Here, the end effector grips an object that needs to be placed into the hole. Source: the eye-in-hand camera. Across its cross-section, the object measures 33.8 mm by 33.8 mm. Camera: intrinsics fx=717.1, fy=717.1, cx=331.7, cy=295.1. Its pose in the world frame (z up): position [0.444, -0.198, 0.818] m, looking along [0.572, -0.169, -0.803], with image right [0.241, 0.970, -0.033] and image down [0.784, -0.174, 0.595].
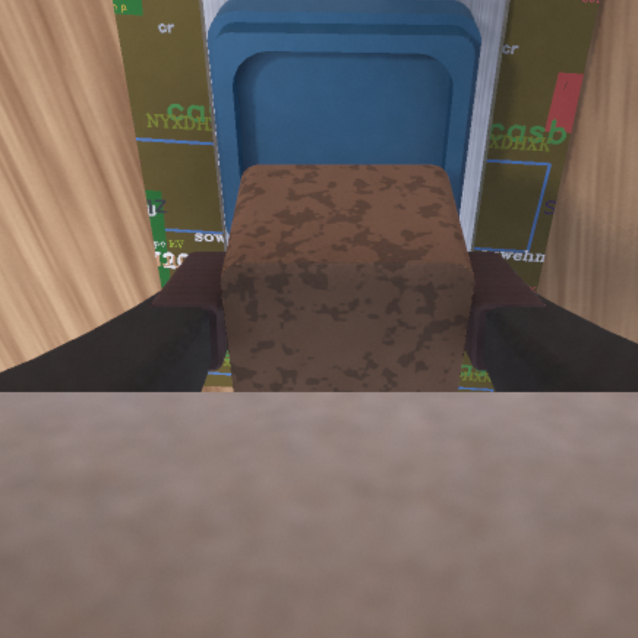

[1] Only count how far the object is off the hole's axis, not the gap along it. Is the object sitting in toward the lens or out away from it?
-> out
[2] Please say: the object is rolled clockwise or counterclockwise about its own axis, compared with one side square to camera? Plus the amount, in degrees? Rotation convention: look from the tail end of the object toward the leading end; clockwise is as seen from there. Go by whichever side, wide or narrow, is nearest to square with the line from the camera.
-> 1° clockwise
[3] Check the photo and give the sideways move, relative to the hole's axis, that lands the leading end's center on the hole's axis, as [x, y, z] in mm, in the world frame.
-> [-5.1, 0.1, 0.0]
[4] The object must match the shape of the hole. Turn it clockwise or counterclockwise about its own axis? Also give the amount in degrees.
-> 0°
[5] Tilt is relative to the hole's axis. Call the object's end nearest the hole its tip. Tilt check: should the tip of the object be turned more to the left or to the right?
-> right
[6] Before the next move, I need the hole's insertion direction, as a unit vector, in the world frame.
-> [0.00, 0.00, -1.00]
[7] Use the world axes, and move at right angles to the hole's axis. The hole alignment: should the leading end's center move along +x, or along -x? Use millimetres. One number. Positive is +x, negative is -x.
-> -5.1
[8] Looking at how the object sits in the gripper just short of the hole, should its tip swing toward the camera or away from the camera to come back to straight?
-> Its tip should swing 2° away from the camera.
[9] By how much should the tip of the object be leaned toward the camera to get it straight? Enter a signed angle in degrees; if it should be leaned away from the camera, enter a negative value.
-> -2°
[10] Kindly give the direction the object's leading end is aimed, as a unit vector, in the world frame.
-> [-0.04, -0.02, -1.00]
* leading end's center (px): [344, 251]
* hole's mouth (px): [341, 156]
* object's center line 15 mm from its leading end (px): [345, 305]
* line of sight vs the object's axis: 35°
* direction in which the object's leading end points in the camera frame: [0.00, -0.62, 0.79]
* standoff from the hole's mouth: 27.1 mm
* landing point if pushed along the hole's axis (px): [346, 179]
